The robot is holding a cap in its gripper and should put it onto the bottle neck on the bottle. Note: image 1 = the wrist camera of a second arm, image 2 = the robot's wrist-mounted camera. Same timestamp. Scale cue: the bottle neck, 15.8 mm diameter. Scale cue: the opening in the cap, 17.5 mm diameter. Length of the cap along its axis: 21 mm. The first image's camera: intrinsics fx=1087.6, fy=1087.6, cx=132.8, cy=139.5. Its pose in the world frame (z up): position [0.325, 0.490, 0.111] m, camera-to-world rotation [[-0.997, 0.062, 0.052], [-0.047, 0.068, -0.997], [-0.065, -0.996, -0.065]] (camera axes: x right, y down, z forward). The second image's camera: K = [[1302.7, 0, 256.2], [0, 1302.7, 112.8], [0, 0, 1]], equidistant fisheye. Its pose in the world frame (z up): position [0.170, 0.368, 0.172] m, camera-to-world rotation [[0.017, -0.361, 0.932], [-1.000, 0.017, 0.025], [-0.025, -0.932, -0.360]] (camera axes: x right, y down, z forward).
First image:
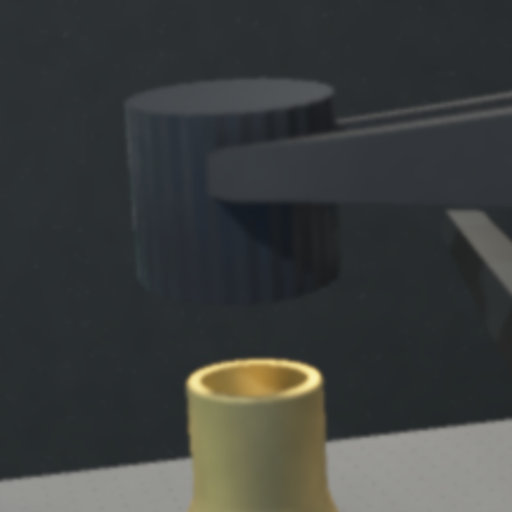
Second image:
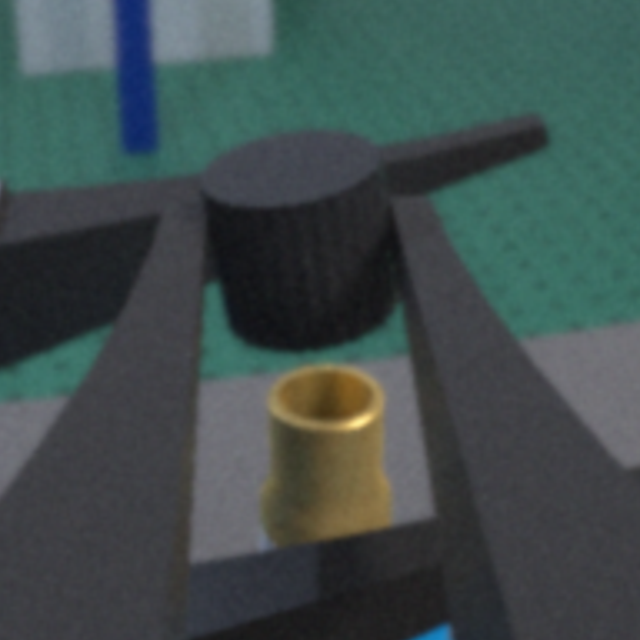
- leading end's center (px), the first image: (238, 270)
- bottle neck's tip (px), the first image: (254, 378)
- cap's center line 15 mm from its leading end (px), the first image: (231, 143)
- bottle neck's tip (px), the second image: (326, 395)
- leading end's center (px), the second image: (312, 306)
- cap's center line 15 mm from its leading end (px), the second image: (296, 205)
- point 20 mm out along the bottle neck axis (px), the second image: (326, 265)
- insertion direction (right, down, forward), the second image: [0.02, 0.93, 0.36]
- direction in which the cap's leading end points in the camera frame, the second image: [0.16, 0.92, 0.35]
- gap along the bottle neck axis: 13.3 mm
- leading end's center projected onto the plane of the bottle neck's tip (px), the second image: (313, 390)
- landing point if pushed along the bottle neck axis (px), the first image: (245, 383)

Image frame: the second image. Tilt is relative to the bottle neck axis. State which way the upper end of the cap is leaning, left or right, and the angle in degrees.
Left, 8 degrees

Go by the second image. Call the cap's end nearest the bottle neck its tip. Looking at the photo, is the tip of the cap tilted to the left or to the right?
To the right.

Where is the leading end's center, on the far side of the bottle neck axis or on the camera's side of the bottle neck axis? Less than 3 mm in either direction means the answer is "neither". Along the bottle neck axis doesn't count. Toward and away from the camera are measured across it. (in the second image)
neither

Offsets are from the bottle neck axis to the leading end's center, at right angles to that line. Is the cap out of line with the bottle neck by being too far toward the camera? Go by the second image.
No

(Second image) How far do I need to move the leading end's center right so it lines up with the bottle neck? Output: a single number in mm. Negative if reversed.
1.8

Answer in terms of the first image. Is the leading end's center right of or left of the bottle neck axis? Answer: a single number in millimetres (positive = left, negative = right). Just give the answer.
1.1

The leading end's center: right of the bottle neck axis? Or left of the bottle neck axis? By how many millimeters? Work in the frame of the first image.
1.1 mm left
